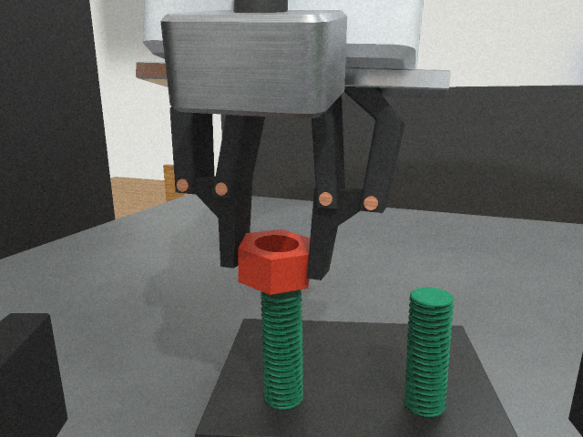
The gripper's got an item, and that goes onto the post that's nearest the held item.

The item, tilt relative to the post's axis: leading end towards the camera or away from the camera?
away
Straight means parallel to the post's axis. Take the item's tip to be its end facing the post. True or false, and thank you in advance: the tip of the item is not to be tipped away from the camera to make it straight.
True
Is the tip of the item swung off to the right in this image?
No.
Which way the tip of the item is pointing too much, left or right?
It points too much to the left.
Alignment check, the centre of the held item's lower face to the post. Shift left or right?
right
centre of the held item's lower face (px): (275, 276)
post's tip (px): (281, 291)
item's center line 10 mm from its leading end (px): (276, 252)
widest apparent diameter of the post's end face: 38 px
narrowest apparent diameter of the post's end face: 16 px
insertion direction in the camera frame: [0.02, 0.96, 0.26]
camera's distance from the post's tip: 18.5 cm
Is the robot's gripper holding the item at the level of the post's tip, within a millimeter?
no
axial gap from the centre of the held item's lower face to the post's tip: 5.7 mm
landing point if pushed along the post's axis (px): (275, 290)
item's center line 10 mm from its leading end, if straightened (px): (274, 251)
